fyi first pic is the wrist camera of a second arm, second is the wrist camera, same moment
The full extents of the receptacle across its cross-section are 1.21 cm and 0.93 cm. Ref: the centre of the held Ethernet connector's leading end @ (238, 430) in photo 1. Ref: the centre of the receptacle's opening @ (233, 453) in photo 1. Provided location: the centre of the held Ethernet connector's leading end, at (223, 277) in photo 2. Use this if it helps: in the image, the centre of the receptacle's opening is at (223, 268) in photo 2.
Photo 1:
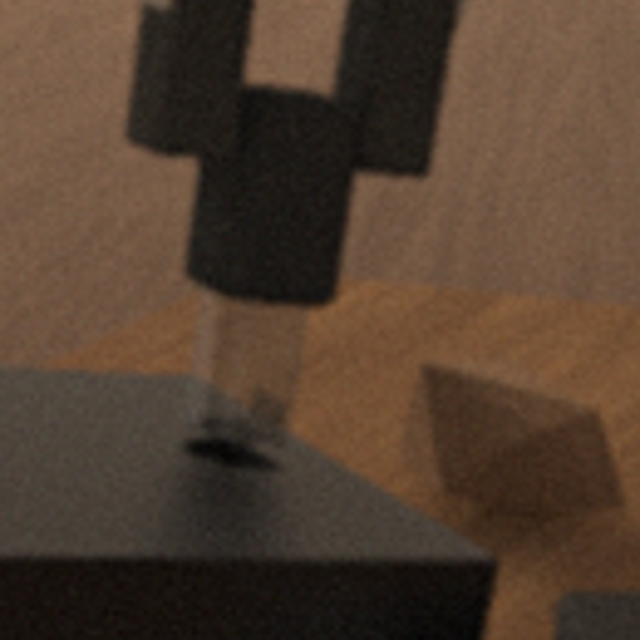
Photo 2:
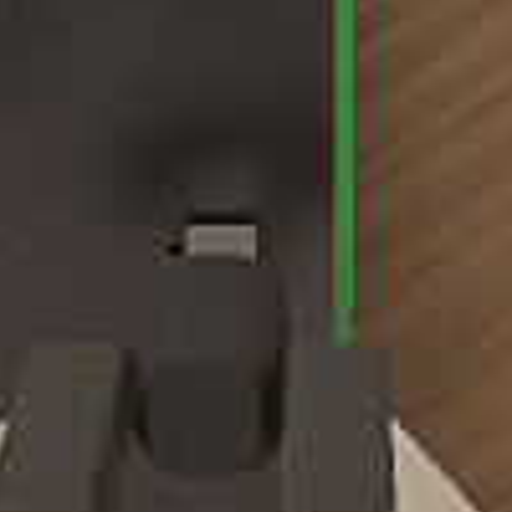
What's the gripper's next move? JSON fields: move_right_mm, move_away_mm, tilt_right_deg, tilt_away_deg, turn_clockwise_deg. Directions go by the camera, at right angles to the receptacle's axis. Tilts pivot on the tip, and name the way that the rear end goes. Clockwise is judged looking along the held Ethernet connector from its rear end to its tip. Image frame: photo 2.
{"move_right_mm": -0.1, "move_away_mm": 0.0, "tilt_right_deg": 0, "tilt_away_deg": 0, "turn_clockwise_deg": 0}
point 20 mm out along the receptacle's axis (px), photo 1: (261, 267)
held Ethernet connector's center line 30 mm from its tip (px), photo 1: (279, 145)
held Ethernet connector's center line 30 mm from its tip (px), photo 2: (207, 394)
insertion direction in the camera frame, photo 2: [0.00, -0.42, 0.91]
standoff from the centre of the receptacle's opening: 2.5 mm
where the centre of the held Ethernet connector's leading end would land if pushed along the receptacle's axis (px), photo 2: (224, 268)
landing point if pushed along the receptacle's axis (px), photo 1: (234, 453)
